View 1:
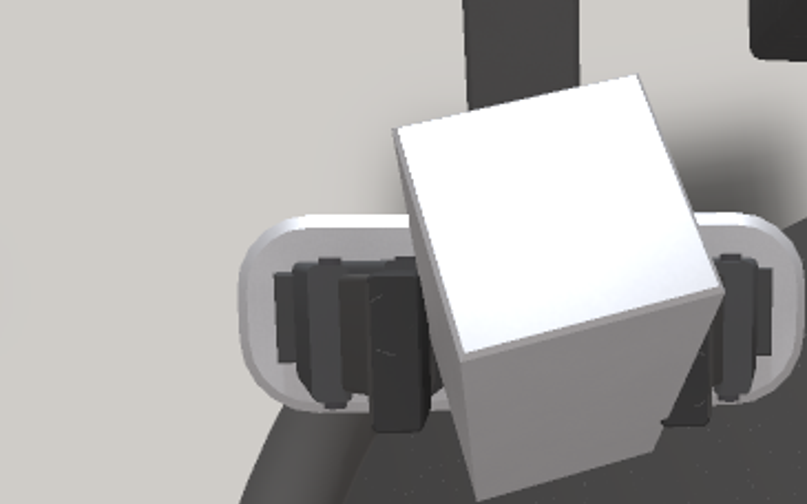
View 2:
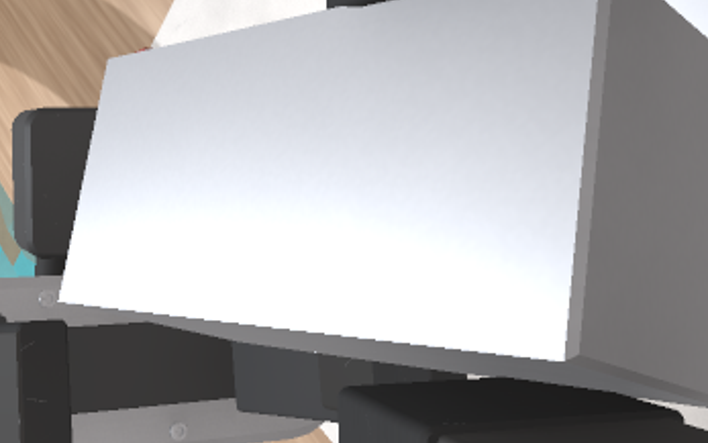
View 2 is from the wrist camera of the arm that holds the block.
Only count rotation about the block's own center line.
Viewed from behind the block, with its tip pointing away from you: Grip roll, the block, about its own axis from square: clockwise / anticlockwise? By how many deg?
clockwise, 15 degrees
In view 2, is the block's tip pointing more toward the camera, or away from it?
away
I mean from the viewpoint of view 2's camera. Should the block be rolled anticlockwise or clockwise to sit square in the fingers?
anticlockwise
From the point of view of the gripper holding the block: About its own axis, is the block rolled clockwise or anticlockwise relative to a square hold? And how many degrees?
clockwise, 15 degrees
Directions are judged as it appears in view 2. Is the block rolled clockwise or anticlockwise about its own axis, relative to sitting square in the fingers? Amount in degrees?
clockwise, 15 degrees
